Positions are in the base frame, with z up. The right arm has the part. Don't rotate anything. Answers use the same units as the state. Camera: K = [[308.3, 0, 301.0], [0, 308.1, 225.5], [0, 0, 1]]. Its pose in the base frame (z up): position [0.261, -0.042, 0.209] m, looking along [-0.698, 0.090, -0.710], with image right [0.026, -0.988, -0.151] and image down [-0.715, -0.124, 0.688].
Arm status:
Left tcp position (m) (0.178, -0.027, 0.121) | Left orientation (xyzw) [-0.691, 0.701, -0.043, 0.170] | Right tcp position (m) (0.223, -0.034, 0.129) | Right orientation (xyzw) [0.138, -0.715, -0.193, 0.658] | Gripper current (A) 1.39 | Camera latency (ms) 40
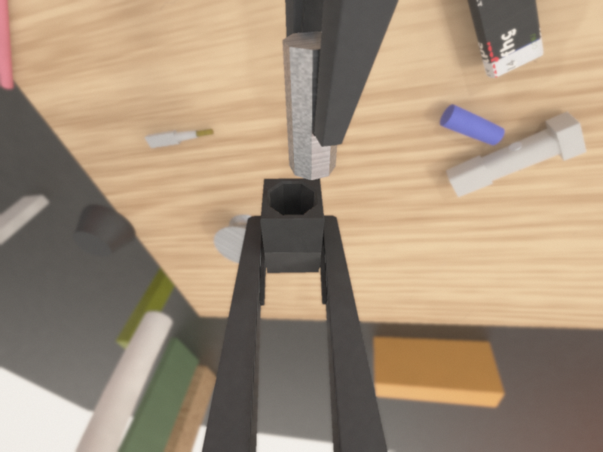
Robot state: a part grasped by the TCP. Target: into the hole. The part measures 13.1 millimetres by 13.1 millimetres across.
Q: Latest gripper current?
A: 1.39 A
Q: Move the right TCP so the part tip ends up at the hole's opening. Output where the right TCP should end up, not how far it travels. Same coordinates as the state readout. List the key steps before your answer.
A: Now at (0.223, -0.034, 0.129)
Move by (-0.012, 0.006, 0.001)
x: 0.223 - 0.012 = 0.211
y: -0.034 + 0.006 = -0.028
z: 0.129 + 0.001 = 0.130
Final answer: (0.211, -0.028, 0.130)
